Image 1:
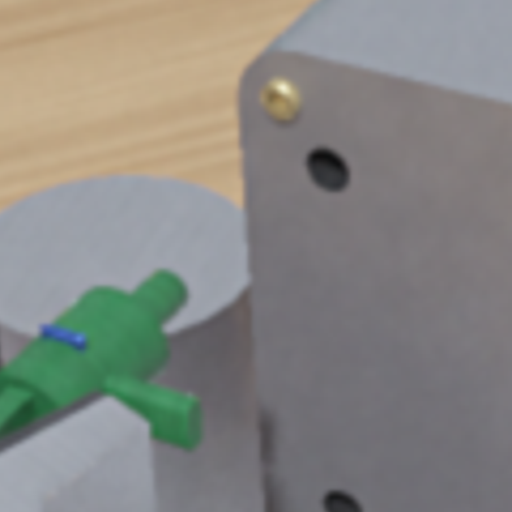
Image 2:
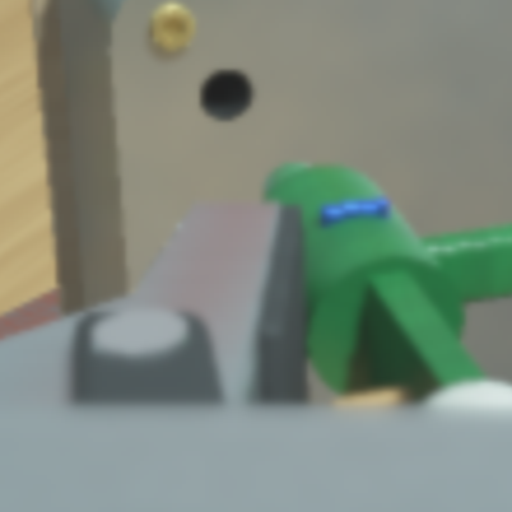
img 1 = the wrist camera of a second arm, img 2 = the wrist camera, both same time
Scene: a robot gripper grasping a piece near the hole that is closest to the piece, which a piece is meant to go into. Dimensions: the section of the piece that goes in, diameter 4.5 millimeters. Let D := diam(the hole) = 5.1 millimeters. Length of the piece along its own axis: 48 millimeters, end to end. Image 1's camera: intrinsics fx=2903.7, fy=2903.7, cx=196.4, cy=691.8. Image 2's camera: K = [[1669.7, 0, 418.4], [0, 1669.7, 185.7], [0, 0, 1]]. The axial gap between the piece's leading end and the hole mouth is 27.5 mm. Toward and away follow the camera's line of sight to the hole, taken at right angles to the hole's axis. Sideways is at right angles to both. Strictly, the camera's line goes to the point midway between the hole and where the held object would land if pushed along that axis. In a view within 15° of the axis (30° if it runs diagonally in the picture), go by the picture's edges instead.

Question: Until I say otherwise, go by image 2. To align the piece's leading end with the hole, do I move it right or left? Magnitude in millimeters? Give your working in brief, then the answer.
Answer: Leading end at [290, 188], hole at [226, 95]
Gap along the axis ≈ 27.5 mm
Pushed straight in, it lands at [208, 72]
Its miss has a component of 17.3 px left
Scale that way ≈ 10.87 px/mm
Offset = 17.3 / 10.87 = 1.6 mm
=> Right, 1.6 mm
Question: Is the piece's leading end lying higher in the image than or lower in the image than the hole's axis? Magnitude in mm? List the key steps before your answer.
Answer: Leading end at [290, 188], hole at [226, 95]
Gap along the axis ≈ 27.5 mm
Pushed straight in, it lands at [208, 72]
Its miss has a component of 24.7 px up in the image
Scale that way ≈ 10.38 px/mm
Offset = 24.7 / 10.38 = 2.4 mm
=> Higher, 2.4 mm
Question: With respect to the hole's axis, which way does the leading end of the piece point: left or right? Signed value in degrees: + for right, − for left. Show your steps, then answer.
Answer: Leading end at [290, 188]
30 mm back along its center line: [417, 375]
If it were straight, that would be at [423, 376]
The difference has a component of 5.9 px left
At about 15.81 px/mm, that's 5.9 / 15.81 = 0.4 mm
Its back end leans asin(0.4 / 30) = 1° that way, so its leading end points right
=> 1
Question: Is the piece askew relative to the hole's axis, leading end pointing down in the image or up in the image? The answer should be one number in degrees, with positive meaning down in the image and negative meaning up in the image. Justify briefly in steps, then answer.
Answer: Leading end at [290, 188]
30 mm back along its center line: [417, 375]
If it were straight, that would be at [423, 376]
The difference has a component of 2.5 px up in the image
At about 14.37 px/mm, that's 2.5 / 14.37 = 0.2 mm
Its back end leans asin(0.2 / 30) = 0° that way
=> 0
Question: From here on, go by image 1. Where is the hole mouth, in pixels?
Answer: [327, 169]
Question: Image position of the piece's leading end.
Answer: [170, 288]
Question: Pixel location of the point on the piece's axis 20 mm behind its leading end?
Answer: [52, 402]
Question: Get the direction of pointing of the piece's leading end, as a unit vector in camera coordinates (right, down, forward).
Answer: [0.52, -0.60, 0.61]
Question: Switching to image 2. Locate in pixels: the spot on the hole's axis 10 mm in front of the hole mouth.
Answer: [254, 133]
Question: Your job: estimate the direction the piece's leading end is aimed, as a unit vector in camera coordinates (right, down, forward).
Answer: [-0.32, -0.38, 0.87]
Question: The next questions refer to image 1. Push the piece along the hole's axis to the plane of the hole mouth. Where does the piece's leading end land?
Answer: [312, 145]
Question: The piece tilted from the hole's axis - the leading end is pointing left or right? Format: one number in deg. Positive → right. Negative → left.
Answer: 1
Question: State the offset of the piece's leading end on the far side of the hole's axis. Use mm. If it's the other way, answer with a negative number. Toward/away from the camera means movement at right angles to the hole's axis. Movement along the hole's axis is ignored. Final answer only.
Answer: -0.8
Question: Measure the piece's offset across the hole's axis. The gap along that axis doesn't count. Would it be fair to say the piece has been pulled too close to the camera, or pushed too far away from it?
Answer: pulled
